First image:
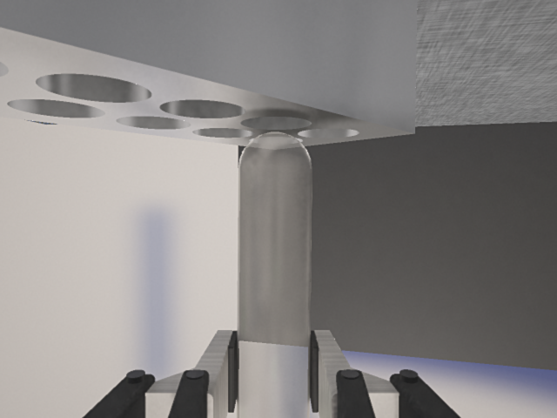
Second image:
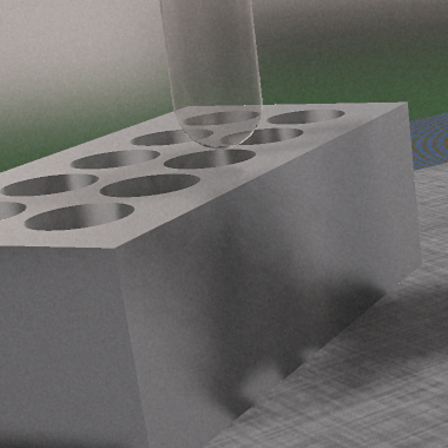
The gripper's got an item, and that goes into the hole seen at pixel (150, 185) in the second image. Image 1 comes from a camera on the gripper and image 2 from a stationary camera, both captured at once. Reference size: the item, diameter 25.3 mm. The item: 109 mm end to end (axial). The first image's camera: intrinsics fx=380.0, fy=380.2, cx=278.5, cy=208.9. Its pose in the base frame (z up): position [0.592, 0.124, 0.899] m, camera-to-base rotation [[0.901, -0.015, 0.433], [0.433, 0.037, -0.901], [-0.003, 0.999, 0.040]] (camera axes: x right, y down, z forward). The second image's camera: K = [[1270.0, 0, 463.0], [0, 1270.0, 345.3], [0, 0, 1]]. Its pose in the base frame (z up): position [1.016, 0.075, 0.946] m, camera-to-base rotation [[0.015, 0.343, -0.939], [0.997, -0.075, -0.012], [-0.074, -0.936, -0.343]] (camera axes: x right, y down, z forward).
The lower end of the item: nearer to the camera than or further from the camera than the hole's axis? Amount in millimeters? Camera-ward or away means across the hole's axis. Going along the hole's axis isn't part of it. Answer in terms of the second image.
further, 5 mm
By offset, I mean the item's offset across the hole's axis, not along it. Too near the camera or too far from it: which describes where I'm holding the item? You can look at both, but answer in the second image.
Too far from it.
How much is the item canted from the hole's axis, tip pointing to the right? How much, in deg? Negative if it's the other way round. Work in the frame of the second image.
-1
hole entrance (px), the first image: (275, 123)
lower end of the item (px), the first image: (275, 133)
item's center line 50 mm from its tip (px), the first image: (274, 278)
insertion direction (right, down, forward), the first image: [0.00, -1.00, -0.04]
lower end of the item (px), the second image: (223, 147)
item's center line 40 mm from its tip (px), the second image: (206, 5)
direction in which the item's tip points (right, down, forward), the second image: [0.06, 0.94, 0.33]
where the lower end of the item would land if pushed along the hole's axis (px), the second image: (226, 172)
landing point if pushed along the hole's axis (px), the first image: (275, 111)
